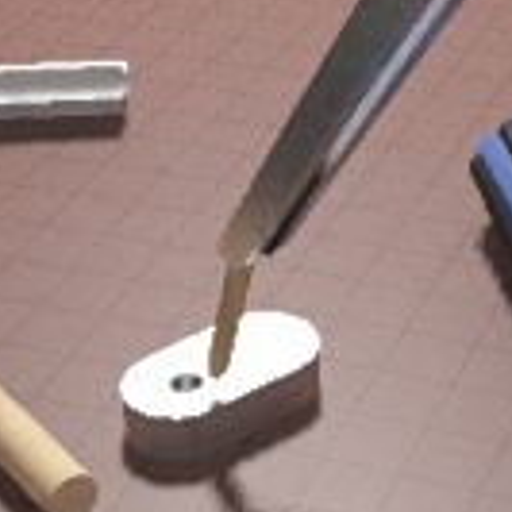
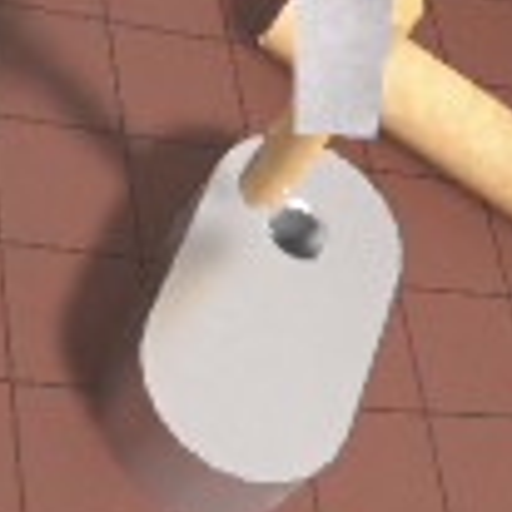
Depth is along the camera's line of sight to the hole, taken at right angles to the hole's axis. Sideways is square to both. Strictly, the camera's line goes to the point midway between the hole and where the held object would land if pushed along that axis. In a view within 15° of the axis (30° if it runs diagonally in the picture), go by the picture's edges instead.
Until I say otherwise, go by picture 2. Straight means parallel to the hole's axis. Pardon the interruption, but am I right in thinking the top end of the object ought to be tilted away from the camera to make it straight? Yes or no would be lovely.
Yes
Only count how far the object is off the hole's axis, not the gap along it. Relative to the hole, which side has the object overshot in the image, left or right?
Left
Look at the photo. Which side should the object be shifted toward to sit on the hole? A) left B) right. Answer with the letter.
B
